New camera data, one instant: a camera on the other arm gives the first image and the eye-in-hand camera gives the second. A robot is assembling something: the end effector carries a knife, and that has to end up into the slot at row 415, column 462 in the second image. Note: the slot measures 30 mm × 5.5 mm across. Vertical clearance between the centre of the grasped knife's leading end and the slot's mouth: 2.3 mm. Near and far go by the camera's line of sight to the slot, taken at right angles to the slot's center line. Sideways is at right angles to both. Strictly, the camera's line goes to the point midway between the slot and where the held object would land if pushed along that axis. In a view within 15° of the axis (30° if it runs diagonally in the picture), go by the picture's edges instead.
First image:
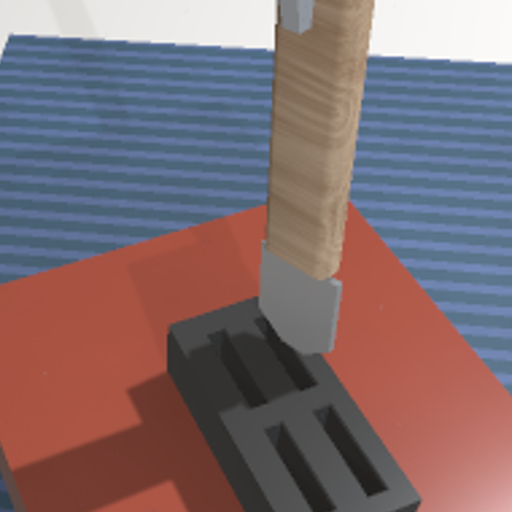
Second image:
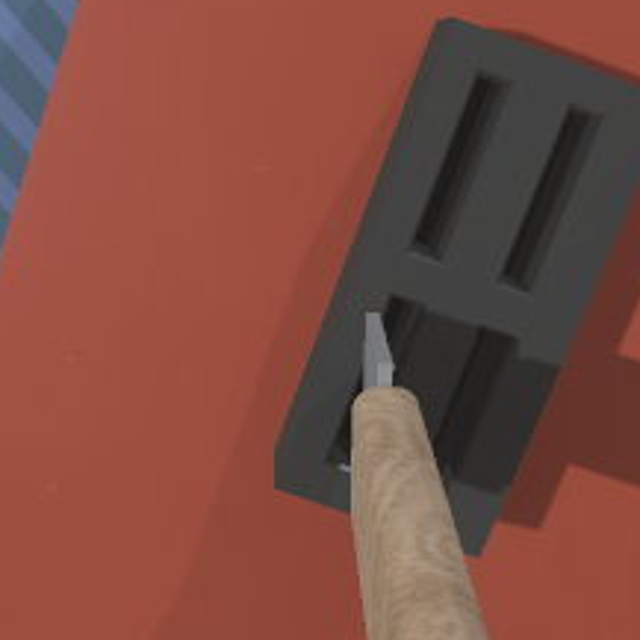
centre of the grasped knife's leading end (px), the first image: (293, 346)
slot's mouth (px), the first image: (236, 366)
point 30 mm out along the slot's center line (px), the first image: (244, 297)
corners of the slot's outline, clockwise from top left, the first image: (206, 333), (223, 328), (268, 401), (251, 407)
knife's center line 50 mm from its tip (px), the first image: (305, 210)
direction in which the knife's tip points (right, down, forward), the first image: [0.08, 0.64, 0.77]
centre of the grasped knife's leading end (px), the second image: (367, 377)
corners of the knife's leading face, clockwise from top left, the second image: (364, 353), (370, 353), (369, 400), (363, 400)
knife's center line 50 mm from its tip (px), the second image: (393, 505)
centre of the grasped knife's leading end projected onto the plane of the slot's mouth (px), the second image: (366, 373)
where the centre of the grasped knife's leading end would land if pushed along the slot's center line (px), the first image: (292, 351)
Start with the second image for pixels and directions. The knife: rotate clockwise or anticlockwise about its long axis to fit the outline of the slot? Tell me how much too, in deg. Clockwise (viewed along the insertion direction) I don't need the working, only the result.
clockwise, 20 degrees
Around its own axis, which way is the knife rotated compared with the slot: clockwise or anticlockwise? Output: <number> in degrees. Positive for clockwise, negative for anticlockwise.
-20
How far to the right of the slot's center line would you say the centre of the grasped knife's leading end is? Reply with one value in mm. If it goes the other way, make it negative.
-12.1
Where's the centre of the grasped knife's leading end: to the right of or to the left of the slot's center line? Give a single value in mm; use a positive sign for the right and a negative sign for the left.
-12.1
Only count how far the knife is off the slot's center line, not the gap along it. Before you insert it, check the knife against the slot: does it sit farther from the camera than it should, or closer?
Closer
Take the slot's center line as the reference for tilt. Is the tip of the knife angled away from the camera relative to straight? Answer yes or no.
no
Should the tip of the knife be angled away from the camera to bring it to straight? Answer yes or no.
yes
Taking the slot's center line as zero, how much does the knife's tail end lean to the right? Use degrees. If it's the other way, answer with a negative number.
-2
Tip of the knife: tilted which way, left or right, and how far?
2° to the right
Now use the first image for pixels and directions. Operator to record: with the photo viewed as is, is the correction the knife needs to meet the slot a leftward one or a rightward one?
Leftward
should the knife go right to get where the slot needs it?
no
